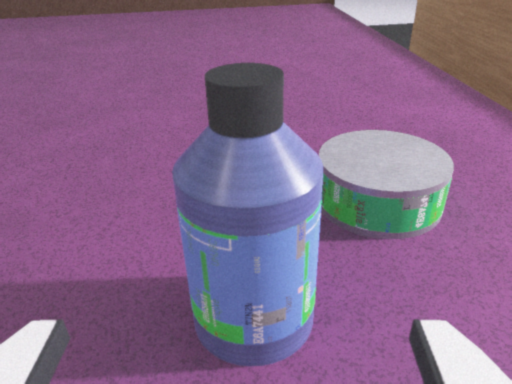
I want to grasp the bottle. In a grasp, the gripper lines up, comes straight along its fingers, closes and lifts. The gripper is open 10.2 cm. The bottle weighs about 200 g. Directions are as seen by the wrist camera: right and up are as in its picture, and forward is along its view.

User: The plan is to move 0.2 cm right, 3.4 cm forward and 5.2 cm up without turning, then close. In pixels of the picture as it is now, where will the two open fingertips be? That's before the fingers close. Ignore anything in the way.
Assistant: [112, 164] and [382, 160]

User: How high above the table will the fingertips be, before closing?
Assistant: 9.2 cm

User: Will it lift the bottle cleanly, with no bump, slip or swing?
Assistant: No.
